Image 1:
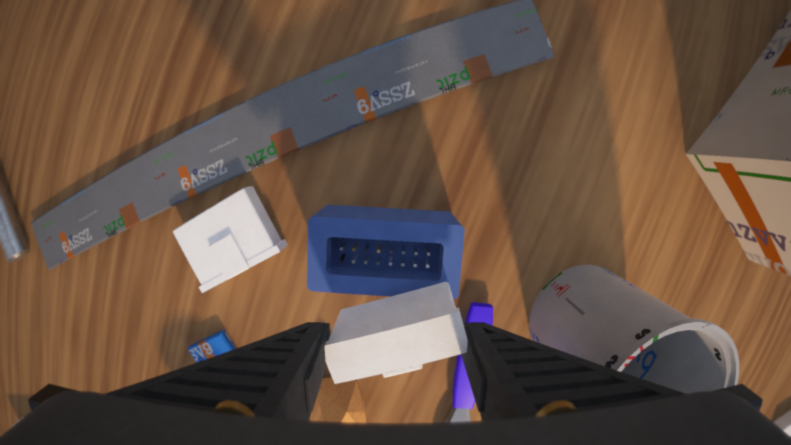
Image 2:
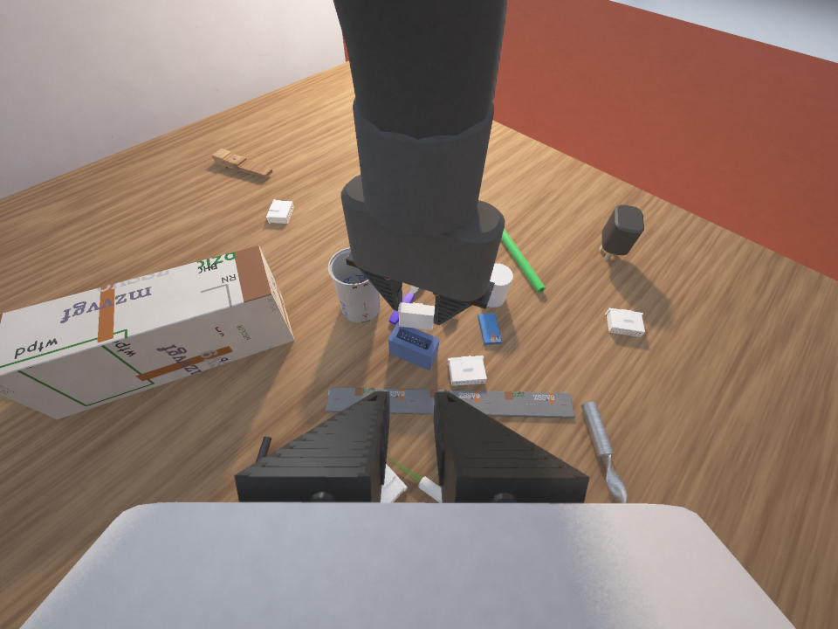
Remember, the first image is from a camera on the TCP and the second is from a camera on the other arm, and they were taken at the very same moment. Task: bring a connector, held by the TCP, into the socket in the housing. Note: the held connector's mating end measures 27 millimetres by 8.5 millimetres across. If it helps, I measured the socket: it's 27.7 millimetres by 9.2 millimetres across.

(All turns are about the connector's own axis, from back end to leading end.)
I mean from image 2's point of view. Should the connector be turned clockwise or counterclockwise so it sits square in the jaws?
Clockwise
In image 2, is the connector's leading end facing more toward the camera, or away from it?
Away
